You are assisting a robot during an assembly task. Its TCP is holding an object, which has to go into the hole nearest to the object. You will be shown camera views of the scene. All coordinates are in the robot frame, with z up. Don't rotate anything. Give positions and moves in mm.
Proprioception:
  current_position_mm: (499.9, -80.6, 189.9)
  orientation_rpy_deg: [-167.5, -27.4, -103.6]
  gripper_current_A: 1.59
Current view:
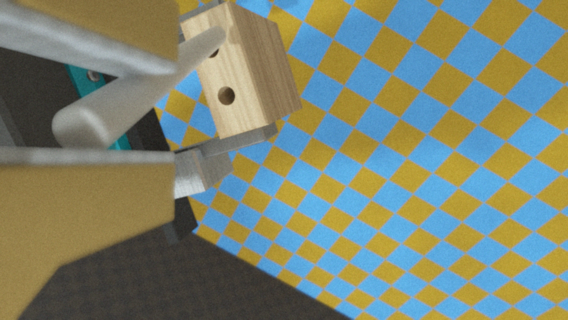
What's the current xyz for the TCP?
(499.9, -80.6, 189.9)
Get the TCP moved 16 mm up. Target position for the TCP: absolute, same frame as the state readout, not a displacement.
(499.9, -80.6, 205.9)
